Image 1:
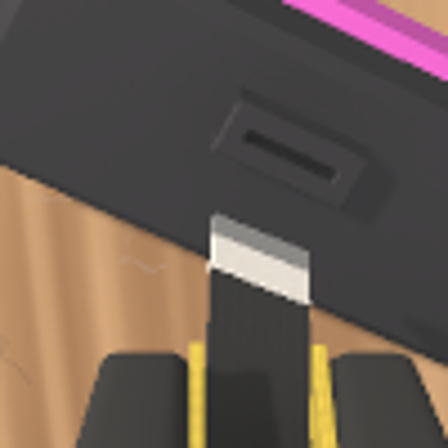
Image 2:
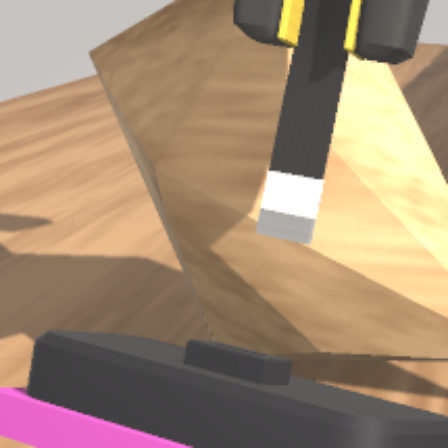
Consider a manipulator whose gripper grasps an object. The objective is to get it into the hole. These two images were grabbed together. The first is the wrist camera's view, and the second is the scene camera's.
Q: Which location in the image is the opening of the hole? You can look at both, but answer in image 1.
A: (291, 157)

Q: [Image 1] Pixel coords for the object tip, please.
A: (260, 235)

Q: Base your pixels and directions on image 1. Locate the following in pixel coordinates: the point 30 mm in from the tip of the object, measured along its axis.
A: (259, 410)

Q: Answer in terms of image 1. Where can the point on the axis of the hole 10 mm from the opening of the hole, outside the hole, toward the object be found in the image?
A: (294, 199)

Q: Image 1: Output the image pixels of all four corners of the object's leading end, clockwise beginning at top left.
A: (214, 213), (308, 251), (304, 257), (211, 219)

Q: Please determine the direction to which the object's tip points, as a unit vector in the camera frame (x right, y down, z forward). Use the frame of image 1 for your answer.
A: [0.02, -0.49, 0.87]

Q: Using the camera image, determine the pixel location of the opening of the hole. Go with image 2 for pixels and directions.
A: (239, 349)

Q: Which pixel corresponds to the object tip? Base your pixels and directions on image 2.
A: (282, 239)

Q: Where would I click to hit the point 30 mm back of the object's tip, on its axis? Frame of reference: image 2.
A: (321, 46)

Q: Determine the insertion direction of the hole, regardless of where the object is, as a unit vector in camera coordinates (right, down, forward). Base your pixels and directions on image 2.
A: [-0.18, 0.98, 0.10]

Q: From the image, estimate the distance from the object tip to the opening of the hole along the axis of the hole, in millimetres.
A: 18 mm

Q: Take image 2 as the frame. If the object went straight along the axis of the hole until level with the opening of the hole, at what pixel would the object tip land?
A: (262, 354)

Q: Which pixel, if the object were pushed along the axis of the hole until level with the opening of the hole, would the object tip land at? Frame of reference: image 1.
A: (256, 156)

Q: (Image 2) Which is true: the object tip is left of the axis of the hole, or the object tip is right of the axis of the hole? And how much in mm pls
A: Right, 4 mm

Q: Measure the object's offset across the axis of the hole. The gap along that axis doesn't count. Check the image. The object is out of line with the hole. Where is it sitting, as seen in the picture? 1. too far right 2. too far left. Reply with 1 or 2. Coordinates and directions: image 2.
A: 1

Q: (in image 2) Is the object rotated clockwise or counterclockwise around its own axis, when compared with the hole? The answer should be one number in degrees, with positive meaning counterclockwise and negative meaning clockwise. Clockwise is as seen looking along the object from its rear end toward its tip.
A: 2

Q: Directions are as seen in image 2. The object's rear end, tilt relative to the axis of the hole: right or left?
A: Right

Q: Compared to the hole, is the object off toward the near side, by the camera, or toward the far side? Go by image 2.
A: Toward the near side, 1 mm.

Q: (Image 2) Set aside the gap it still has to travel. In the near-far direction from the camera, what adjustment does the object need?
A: Move it farther from the camera.
